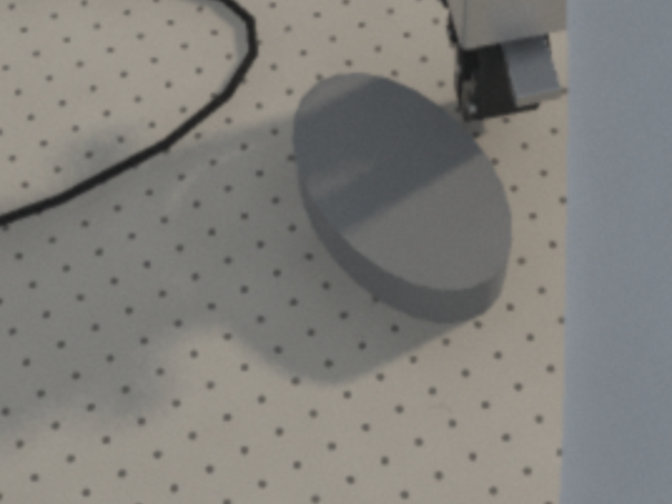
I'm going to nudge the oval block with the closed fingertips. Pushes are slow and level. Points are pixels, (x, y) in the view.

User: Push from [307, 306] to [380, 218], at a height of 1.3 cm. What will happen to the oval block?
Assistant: It slides along with almost no turn.

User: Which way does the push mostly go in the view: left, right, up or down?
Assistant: up
